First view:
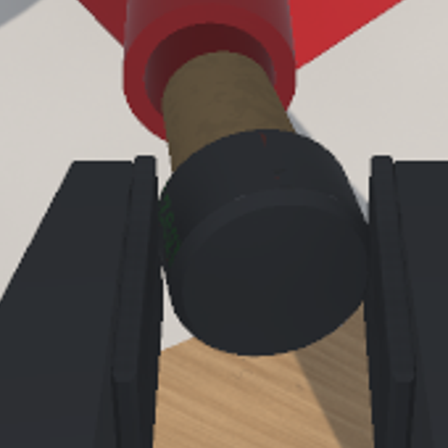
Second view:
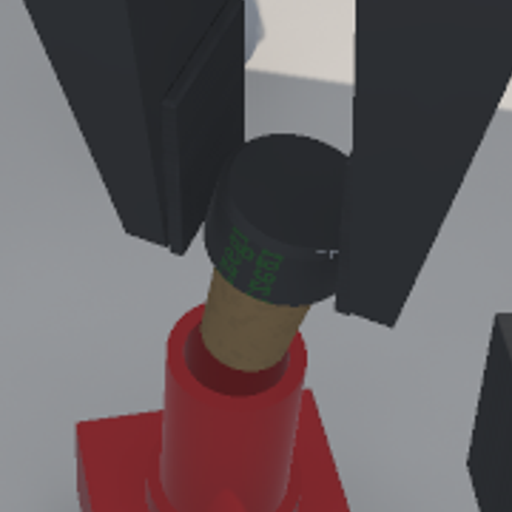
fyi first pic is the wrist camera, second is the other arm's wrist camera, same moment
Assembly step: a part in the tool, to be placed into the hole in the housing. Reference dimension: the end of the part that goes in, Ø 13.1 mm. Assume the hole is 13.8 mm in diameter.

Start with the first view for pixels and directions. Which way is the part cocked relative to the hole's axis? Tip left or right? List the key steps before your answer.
Tip at (217,99)
20 mm back along its center line: (254,215)
If it were straight, that would be at (220,219)
The difference has a component of 33.8 px right
At about 10.95 px/mm, that's 33.8 / 10.95 = 3.1 mm
Its back end leans asin(3.1 / 20) = 9° that way, so its tip points left
Answer: left
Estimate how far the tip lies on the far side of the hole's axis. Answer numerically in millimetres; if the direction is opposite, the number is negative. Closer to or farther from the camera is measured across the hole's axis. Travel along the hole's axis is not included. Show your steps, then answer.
The first view: tip at (217,99), hole at (209,79)
The second view: tip at (244,333), hole at (236,353)
Let g be the gap along the axis, d the offset away from the first view's camera, and s the offset to the right in the first view
s ≈ 0.7 mm
In the first view it looks 2.1 mm out along the axis: 0.53 g + 0.85 d = 2.1
In the second view it looks 2.6 mm out along the axis: 0.6 g - 0.76 d - 0.26 s = 2.6
Solving: g = 4.3 mm, d = -0.2 mm
Answer: -0.2
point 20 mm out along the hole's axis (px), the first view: (212,193)
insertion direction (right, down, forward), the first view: [-0.04, -0.52, 0.85]
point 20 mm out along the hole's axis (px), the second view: (246,254)
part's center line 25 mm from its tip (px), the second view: (290,214)
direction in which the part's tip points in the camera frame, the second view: [-0.13, 0.61, 0.78]
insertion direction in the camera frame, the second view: [0.01, 0.67, 0.75]
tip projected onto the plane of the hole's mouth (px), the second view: (242,353)
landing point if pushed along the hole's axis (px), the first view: (216,77)
